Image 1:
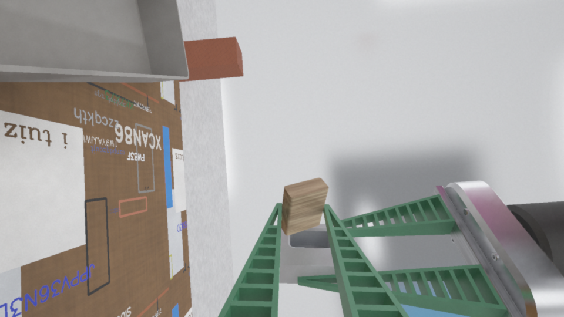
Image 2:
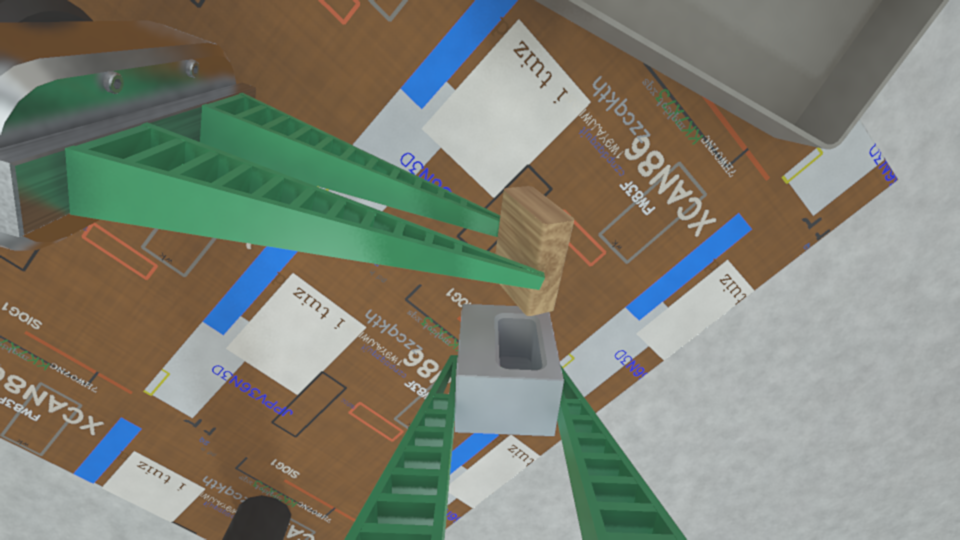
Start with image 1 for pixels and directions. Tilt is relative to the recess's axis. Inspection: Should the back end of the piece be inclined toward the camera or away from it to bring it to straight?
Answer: The back end should be inclined 4° toward the camera.
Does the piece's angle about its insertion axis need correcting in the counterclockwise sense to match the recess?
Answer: No.
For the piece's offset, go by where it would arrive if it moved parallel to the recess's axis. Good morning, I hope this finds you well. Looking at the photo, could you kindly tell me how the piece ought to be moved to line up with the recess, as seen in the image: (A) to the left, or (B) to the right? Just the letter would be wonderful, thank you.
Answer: B
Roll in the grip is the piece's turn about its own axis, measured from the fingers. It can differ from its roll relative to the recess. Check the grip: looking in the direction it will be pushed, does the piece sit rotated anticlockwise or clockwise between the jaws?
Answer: It sits rotated anticlockwise between the jaws.
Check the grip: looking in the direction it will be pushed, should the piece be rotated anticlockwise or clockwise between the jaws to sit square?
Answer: It should be rotated clockwise between the jaws.
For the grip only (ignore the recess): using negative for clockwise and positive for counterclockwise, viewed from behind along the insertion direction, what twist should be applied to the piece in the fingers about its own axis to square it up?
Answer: -26°
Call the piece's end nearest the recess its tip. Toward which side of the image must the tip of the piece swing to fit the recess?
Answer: Right
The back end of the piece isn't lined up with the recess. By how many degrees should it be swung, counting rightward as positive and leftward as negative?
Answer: -4°
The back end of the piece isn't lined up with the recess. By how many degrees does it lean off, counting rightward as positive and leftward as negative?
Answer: +4°
